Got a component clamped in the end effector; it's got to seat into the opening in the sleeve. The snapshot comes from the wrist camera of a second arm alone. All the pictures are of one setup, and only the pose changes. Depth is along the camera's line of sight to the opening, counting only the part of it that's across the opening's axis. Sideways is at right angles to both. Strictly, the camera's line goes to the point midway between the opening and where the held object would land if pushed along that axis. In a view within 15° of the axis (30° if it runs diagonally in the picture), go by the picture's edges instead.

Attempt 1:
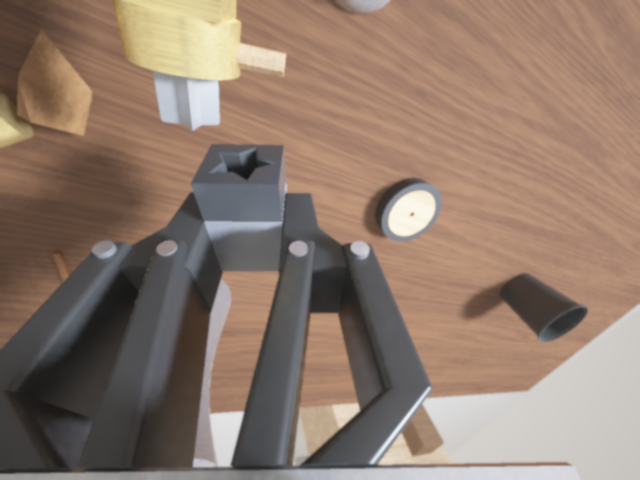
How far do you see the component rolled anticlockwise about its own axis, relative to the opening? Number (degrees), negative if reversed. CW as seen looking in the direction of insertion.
1
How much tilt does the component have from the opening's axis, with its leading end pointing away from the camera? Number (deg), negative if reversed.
0
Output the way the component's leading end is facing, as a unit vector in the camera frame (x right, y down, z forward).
[-0.19, 0.73, 0.66]

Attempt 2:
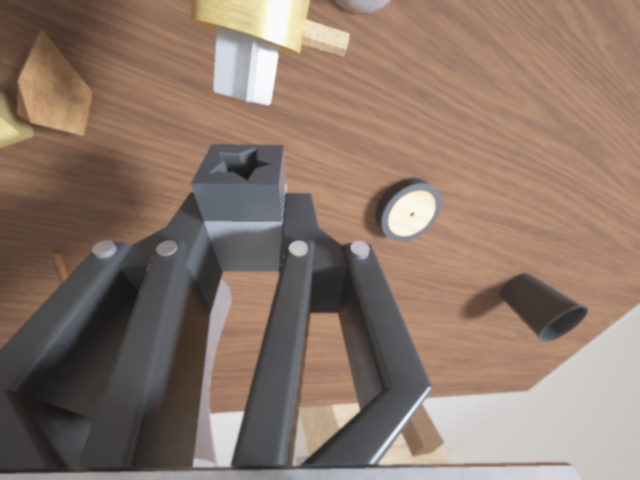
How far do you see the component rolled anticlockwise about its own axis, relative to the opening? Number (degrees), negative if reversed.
0
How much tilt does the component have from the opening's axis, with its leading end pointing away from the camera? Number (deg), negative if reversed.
-14
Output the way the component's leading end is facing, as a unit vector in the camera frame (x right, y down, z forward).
[-0.24, 0.86, 0.46]

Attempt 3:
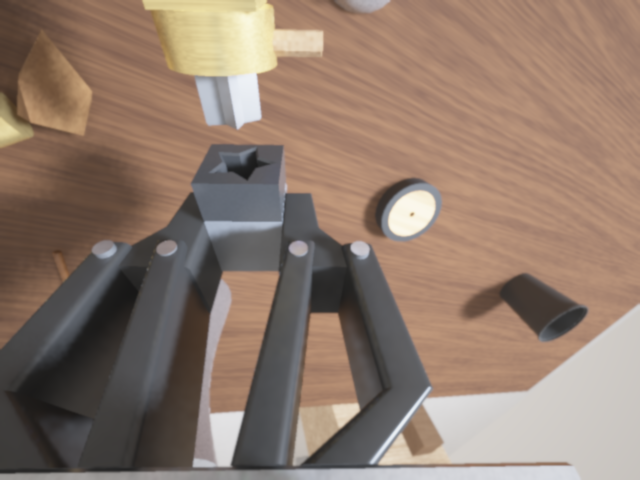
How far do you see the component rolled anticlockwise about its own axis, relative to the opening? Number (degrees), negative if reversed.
0
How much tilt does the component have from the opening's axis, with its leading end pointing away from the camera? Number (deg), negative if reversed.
0
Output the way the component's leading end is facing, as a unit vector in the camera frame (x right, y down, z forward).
[-0.02, 0.70, 0.72]

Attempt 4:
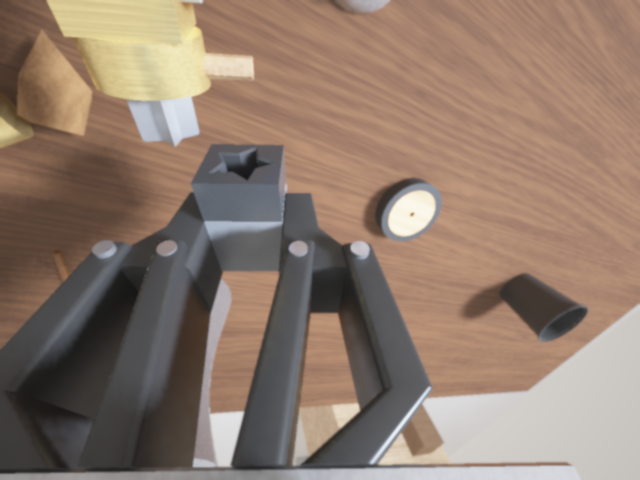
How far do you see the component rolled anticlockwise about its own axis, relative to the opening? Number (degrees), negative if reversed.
7
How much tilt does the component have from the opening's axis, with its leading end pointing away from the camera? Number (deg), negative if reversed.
4
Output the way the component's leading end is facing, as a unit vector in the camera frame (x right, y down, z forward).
[-0.09, 0.65, 0.75]

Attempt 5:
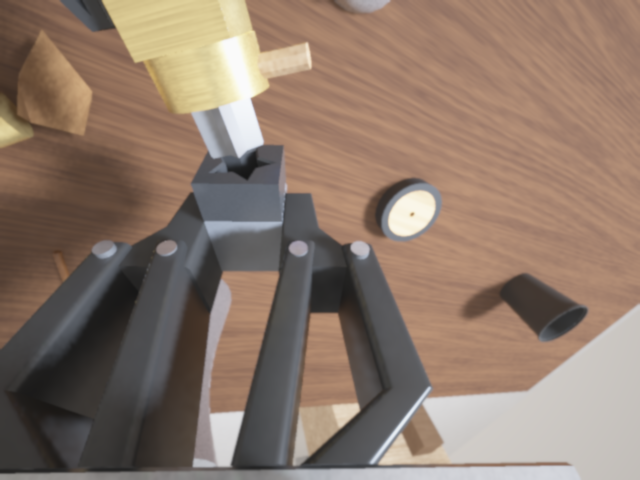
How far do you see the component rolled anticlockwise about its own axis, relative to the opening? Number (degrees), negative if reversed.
-4
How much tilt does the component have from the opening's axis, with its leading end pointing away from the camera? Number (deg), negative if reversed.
-7
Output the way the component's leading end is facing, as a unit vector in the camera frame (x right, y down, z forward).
[0.19, 0.74, 0.65]

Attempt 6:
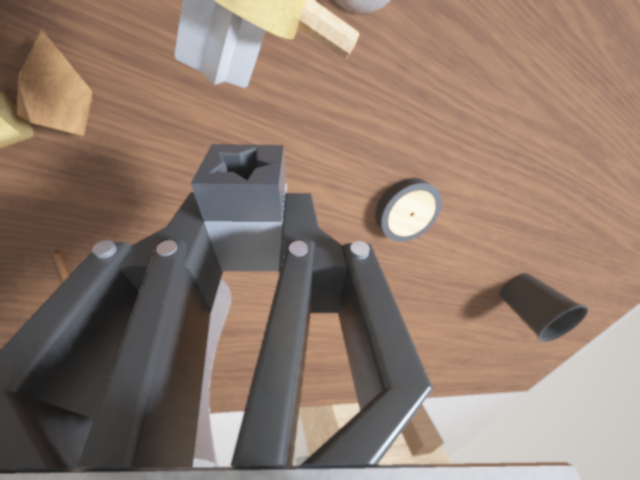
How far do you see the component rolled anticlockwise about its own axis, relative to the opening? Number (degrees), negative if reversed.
-1
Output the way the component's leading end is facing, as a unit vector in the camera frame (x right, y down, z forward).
[-0.47, 0.62, 0.62]

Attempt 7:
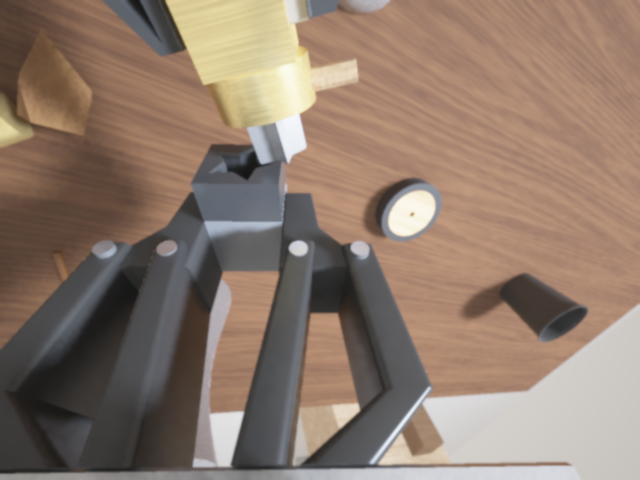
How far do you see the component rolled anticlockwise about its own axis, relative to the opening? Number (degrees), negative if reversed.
0
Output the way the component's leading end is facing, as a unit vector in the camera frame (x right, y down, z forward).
[0.20, 0.67, 0.71]

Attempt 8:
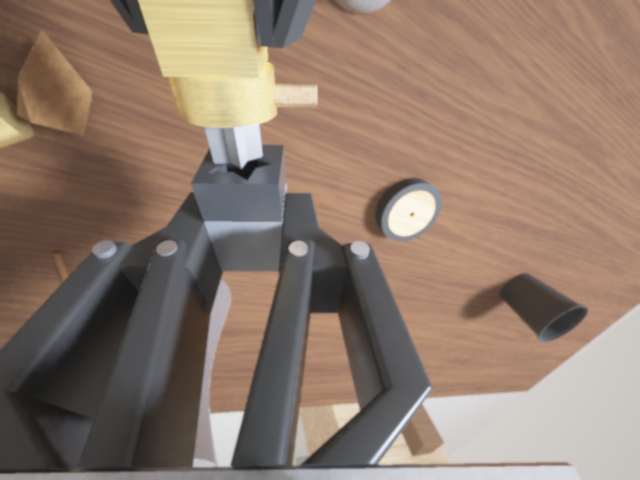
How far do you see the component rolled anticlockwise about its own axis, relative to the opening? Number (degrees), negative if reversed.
0
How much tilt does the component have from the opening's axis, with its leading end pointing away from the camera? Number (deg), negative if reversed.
0
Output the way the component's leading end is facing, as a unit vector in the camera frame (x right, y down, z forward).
[-0.02, 0.70, 0.71]
